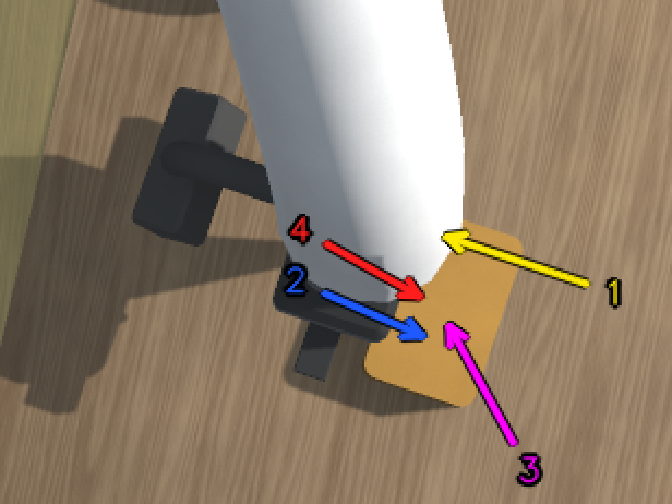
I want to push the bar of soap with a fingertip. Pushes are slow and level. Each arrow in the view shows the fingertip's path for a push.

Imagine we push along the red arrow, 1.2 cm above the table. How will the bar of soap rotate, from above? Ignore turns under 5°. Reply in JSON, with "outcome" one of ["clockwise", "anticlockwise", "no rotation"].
{"outcome": "no rotation"}
